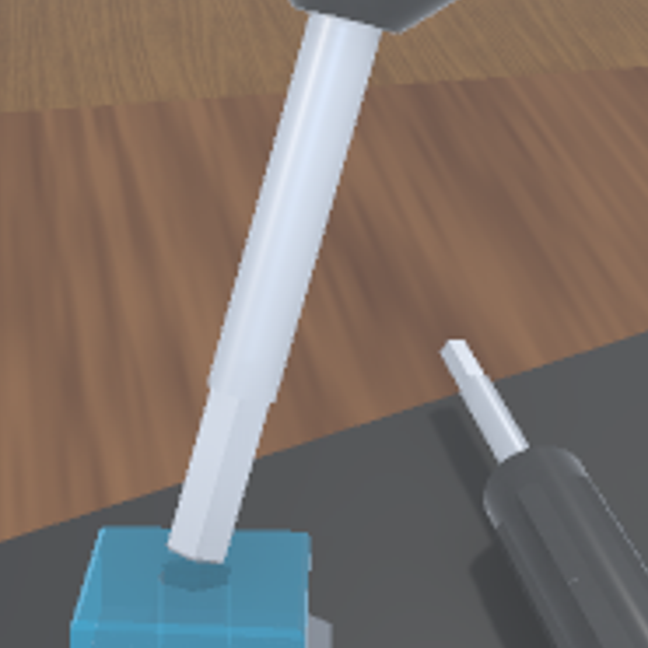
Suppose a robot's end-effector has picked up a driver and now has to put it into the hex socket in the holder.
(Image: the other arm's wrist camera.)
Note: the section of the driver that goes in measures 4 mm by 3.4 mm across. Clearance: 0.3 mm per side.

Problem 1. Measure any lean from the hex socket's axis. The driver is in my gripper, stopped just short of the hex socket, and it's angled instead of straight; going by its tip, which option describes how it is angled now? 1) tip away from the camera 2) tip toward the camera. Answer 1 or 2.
2
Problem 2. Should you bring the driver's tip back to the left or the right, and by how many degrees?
The right, 15°
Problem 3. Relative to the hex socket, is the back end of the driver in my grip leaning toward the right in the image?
Yes
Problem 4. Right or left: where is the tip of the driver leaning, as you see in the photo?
left
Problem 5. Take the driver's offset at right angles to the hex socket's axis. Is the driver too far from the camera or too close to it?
Too far from the camera, by 1.4 mm.
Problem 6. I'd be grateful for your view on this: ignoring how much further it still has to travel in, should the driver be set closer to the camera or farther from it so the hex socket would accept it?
closer
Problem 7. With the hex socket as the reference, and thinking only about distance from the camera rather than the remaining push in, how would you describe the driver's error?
Further from the camera than the target
